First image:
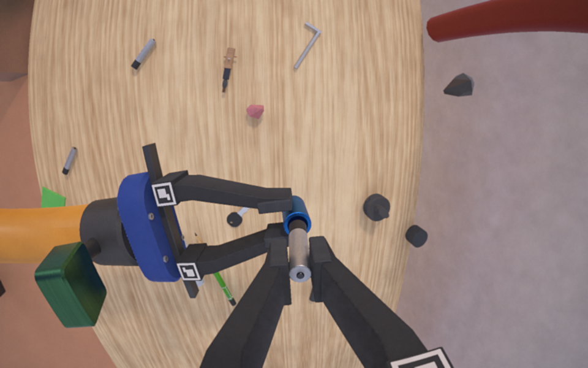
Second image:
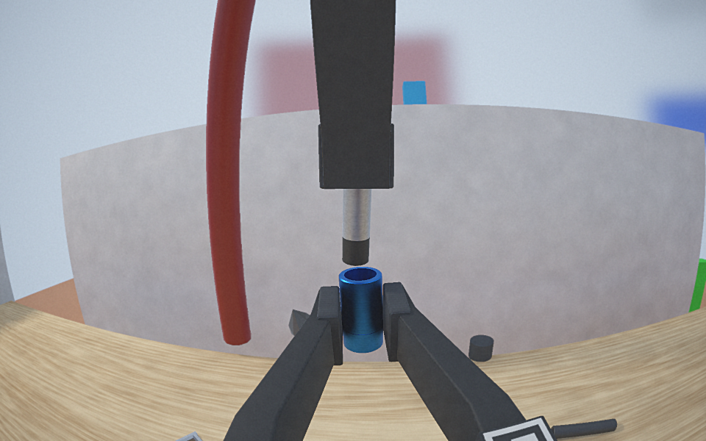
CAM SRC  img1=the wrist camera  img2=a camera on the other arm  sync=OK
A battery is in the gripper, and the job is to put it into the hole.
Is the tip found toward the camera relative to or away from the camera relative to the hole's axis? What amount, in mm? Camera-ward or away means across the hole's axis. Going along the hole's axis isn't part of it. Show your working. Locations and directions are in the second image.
The second image: tip at (355, 260), hole at (360, 274)
The first image: tip at (297, 227), hole at (297, 225)
Let g be the gap along the axis, d the offset away from the second image's camera, and s the offset to the right in the second image
s ≈ -1.7 mm
In the second image it looks 5.4 mm out along the axis: 0.92 g + 0.38 d = 5.4
In the first image it looks -0.3 mm across the axis (right is positive): 0.99 d - 0.11 s = -0.3
Solving: g = 6.1 mm, d = -0.5 mm
So: Toward, 0.5 mm

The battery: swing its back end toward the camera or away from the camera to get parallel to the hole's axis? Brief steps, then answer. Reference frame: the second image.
If it were straight, the battery would be seen about 70° from end-on
It's seen about 65° from end-on
Its back end leans 70 - 65 = 5° toward the camera, so its tip points away from the camera
So: Away

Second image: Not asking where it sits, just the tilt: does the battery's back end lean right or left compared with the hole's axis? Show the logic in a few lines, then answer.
Tip at (355, 260)
20 mm back along its center line: (356, 211)
If it were straight, that would be at (352, 210)
The difference has a component of 3.7 px right
At about 2.67 px/mm, that's 3.7 / 2.67 = 1.4 mm
Its back end leans asin(1.4 / 20) = 4° that way, so its tip points left
So: Right
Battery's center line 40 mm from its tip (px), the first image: (300, 269)
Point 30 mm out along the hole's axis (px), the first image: (303, 249)
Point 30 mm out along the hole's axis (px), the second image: (356, 200)
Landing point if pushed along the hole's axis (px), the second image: (356, 274)
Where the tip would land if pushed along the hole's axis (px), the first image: (296, 223)

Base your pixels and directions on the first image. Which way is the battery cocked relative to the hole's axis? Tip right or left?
Right

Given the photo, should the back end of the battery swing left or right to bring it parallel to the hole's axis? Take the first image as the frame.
Right
